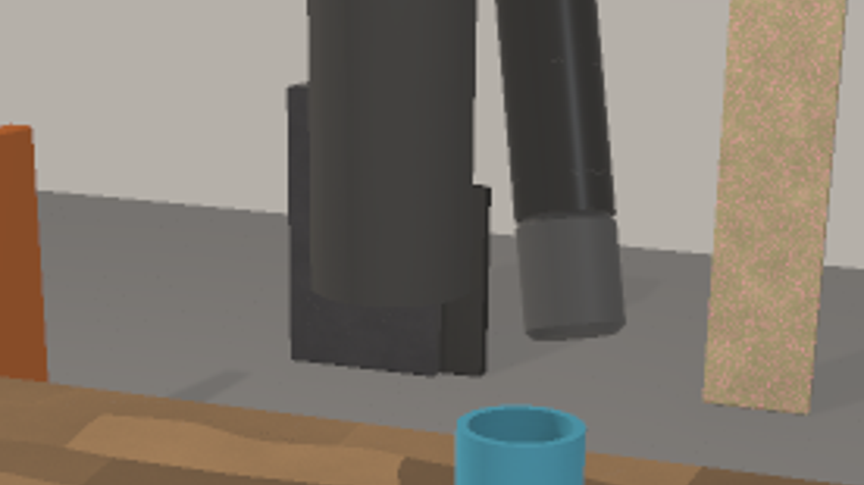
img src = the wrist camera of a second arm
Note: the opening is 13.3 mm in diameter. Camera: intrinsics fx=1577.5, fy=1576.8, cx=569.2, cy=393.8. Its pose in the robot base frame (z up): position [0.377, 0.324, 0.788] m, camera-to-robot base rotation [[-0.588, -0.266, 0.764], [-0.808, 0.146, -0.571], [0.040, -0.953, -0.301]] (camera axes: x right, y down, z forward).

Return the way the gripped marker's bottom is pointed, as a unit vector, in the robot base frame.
[-0.35, 0.10, -0.93]
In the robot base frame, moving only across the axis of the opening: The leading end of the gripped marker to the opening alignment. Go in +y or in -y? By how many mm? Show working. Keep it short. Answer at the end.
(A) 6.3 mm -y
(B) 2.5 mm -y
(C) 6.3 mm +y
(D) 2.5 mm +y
Move right ≈ -6.3 mm, along [-0.59, -0.81, 0.00]
Move away from the camera ≈ -2.0 mm, along [0.81, -0.59, 0.00]
y: -6.3 × -0.81 + -2.0 × -0.59 = 6.3 mm
Final answer: C
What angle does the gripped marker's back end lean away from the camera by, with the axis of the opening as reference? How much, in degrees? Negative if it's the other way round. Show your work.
If it were straight, the gripped marker would be seen about 75° from end-on
It's seen about 94° from end-on
Its back end leans 94 - 75 = 19° away from the camera, so its bottom points towards the camera
Final answer: 19
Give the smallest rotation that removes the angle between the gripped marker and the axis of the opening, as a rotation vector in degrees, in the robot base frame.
[-6, -20, 0]
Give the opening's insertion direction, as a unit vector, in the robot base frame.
[0.00, 0.00, -1.00]
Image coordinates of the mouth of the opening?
[521, 425]
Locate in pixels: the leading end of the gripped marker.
[575, 336]
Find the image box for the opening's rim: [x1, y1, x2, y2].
[468, 408, 574, 443]
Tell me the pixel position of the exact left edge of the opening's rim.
[467, 423]
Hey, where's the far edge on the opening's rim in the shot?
[522, 408]
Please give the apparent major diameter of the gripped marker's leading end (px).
86
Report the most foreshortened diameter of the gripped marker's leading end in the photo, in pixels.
6
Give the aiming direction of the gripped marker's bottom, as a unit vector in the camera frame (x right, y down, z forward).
[0.09, 1.00, -0.04]
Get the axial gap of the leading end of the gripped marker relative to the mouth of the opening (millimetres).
11.1
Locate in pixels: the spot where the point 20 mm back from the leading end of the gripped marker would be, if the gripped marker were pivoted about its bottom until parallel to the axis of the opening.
[582, 174]
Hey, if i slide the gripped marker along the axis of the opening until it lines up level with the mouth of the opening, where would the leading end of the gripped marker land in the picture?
[572, 421]
